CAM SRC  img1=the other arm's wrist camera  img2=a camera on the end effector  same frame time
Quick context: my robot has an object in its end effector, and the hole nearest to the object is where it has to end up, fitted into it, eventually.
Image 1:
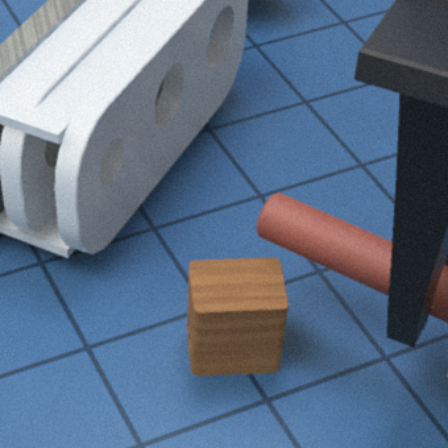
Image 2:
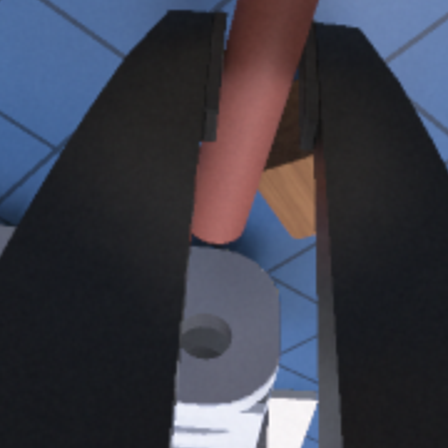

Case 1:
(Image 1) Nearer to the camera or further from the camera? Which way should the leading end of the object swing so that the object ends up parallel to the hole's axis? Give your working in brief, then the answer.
Leading end at [267, 214]
30 mm back along its center line: [373, 261]
If it were straight, that would be at [379, 252]
The difference has a component of 1.6 px nearer to the camera
At about 0.65 px/mm, that's 1.6 / 0.65 = 2.5 mm
Its back end leans asin(2.5 / 30) = 5° that way, so its leading end points further from the camera
=> nearer

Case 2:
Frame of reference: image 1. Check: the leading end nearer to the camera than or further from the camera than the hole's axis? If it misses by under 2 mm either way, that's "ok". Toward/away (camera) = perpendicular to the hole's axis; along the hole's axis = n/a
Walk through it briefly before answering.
Image 1: leading end at [267, 214], hole at [112, 162]
Image 2: leading end at [214, 221], hole at [205, 335]
Let g be the gap along the axis, d the offset away from image 1's camera, and s the offset downward in image 1
s ≈ -0.4 mm
In image 1 it looks 41.6 mm out along the axis: 0.92 g + 0.39 d = 41.6
In image 2 it looks -0.3 mm across the axis (right is positive): -0.74 d + 0.67 s = -0.3
Solving: g = 45.2 mm, d = 0.0 mm
=> ok

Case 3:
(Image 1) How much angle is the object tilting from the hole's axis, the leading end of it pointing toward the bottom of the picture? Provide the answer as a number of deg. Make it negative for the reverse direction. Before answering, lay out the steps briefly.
Leading end at [267, 214]
30 mm back along its center line: [373, 261]
If it were straight, that would be at [379, 252]
The difference has a component of 10.3 px toward the bottom of the picture
At about 4.13 px/mm, that's 10.3 / 4.13 = 2.5 mm
Its back end leans asin(2.5 / 30) = 5° that way, so its leading end points toward the top of the picture
=> -5
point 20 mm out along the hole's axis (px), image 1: [178, 185]
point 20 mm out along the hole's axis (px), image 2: [209, 290]
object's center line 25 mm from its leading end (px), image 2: [238, 135]
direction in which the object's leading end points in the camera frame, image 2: [-0.23, 0.76, 0.61]
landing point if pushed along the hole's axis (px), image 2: [203, 336]
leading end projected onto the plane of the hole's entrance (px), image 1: [112, 160]
